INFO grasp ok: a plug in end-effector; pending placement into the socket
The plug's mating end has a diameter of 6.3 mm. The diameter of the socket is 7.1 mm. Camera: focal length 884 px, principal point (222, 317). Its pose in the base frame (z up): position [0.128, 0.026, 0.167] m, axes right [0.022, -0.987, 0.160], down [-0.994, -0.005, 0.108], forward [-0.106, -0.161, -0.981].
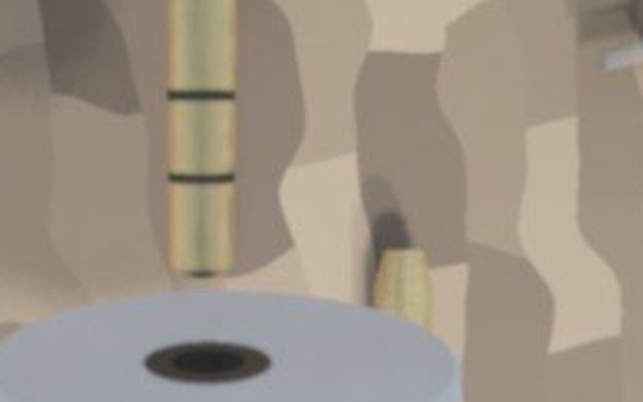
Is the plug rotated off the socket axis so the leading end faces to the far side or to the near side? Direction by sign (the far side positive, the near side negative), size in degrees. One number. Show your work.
If it were straight, the plug would be seen about 77° from end-on
It's seen about 79° from end-on
Its tail end leans 79 - 77 = 2° to the far side, so its leading end points to the near side
So: -2

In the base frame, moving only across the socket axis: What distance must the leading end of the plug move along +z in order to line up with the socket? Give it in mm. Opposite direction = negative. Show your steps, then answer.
Move right ≈ 0.6 mm, along [0.03, -0.99, 0.14]
Move to the far side ≈ -4.1 mm, along [0.18, -0.13, -0.98]
z: 0.6 × 0.14 + -4.1 × -0.98 = 4.1 mm
So: 4.1

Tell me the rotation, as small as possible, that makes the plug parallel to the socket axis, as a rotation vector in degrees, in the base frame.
[0, -2, 1]

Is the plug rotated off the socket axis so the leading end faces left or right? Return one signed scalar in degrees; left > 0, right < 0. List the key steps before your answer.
Leading end at (201, 274)
20 mm back along its center line: (201, 62)
If it were straight, that would be at (199, 62)
The difference has a component of 1.6 px right
At about 10.82 px/mm, that's 1.6 / 10.82 = 0.1 mm
Its tail end leans asin(0.1 / 20) = 0° that way
So: 0

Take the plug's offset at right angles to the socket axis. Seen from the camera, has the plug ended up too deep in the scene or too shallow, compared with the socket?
Too deep

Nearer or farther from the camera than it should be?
farther

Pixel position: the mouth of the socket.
(207, 361)

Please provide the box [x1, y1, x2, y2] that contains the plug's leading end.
[178, 269, 223, 278]

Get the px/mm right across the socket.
10.4

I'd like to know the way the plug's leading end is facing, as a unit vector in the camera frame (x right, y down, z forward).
[-0.01, 0.97, 0.24]

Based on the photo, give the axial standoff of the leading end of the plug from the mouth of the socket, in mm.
7.7 mm

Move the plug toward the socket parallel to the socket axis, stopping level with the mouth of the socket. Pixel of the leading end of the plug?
(201, 348)

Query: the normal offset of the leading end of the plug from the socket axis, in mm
4.2 mm
